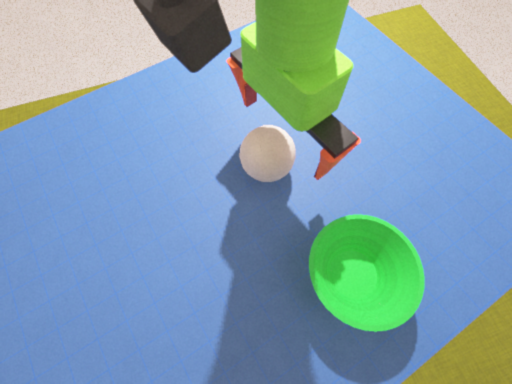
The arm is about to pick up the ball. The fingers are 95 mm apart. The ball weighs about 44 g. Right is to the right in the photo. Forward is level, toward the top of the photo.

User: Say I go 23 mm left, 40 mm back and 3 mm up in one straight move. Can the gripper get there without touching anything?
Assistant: Yes.
